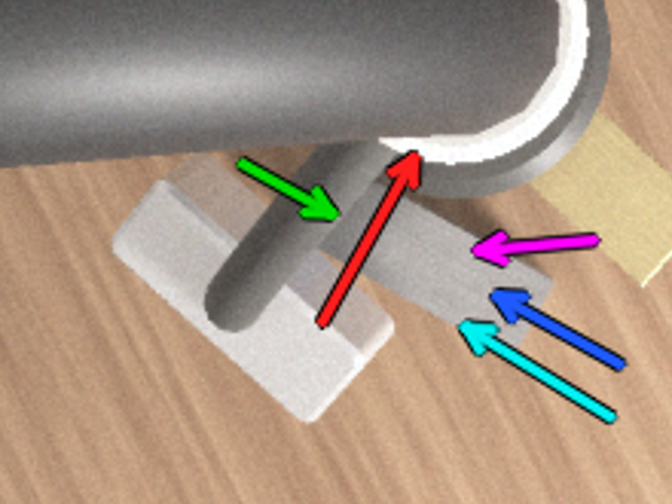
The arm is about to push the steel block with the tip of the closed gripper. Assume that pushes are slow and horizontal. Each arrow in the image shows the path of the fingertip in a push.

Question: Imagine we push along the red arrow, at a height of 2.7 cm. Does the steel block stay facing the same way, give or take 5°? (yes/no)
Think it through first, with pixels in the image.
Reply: The push goes from (322, 322) to (414, 157).
In the image, it goes mostly up.
The center of mass is at (429, 258).
The push's line passes left of the center of mass.
Pushing up, left of the center of mass, turns it clockwise.
Answer: no
